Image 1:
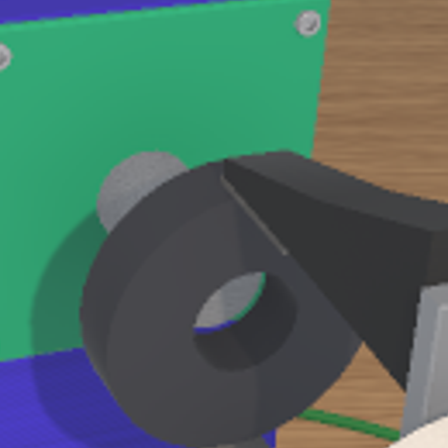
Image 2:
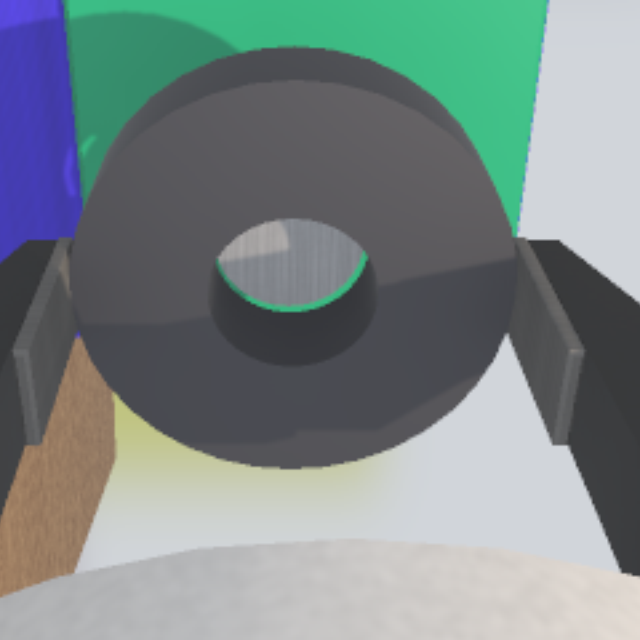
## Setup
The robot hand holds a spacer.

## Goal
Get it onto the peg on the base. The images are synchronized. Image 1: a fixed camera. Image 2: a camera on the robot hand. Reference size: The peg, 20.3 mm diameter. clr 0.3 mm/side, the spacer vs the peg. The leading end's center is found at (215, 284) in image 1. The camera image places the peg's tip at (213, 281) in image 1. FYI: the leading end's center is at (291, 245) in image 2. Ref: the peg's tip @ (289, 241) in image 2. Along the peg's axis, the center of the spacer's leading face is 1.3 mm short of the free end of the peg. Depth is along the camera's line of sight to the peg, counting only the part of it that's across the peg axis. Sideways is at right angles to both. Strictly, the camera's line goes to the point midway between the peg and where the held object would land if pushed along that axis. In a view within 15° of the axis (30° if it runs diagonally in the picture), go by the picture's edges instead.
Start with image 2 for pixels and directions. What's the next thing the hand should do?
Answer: It's lined up and straight, so push it straight on.
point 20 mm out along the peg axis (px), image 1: (258, 338)
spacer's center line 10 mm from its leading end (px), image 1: (238, 312)
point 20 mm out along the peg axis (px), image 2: (292, 318)
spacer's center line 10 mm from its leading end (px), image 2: (292, 282)
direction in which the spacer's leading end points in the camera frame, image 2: [0.00, -0.48, 0.88]
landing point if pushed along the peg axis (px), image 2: (290, 240)
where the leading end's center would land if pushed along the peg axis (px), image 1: (212, 281)
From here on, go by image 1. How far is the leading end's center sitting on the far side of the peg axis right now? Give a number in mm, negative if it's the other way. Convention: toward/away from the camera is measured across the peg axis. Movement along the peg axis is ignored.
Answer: -0.2
